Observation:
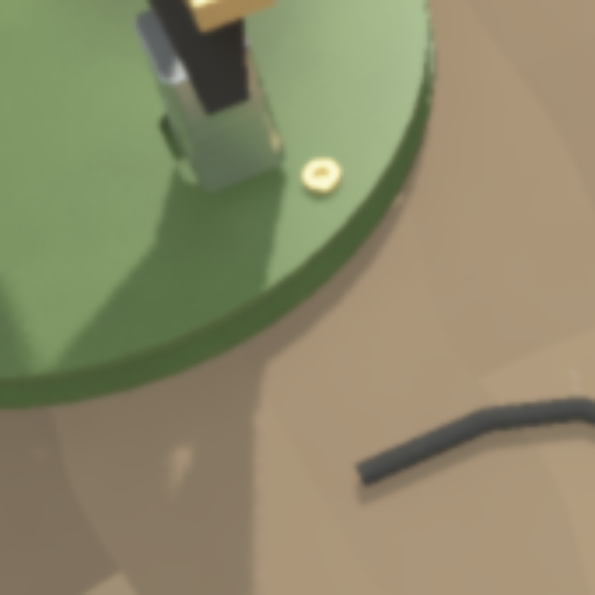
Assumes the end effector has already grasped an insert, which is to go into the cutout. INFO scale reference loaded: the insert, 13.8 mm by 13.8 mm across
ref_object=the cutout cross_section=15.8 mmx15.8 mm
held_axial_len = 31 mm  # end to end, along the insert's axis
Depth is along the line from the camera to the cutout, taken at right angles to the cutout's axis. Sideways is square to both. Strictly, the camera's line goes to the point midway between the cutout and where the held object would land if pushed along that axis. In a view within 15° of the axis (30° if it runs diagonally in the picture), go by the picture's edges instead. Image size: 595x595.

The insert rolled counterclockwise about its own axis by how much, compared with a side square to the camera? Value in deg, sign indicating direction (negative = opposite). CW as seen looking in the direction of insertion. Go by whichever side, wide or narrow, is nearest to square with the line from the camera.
+6
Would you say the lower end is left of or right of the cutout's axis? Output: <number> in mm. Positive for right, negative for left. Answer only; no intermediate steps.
+1.0
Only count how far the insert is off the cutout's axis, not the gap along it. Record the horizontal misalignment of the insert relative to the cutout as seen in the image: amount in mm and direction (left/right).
1.0 mm right
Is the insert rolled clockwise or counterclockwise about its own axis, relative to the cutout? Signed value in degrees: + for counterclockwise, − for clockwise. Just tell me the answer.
+1
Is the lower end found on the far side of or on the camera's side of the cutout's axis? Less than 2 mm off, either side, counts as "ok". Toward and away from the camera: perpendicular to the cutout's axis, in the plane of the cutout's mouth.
camera's side
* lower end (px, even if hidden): (231, 146)
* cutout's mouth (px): (219, 134)
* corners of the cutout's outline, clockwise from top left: (153, 116), (251, 80), (286, 152), (187, 189)
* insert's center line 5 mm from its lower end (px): (225, 128)
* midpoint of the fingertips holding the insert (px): (202, 58)
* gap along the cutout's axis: 2.8 mm
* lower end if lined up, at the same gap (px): (216, 123)
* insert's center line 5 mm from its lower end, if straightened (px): (224, 126)
